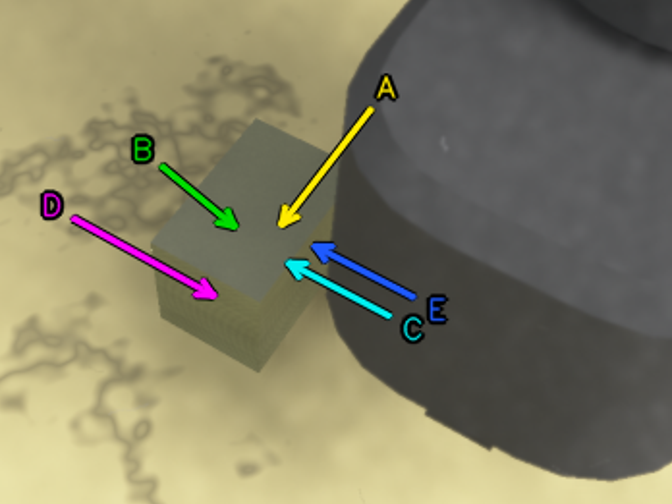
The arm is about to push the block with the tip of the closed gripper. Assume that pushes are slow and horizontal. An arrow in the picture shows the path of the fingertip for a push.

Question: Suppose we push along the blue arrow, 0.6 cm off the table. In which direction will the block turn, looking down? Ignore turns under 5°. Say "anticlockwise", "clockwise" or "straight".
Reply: anticlockwise

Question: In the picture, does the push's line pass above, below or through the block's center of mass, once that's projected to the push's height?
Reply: Above it

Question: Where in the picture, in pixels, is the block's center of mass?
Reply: (257, 245)

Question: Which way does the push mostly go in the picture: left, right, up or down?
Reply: left
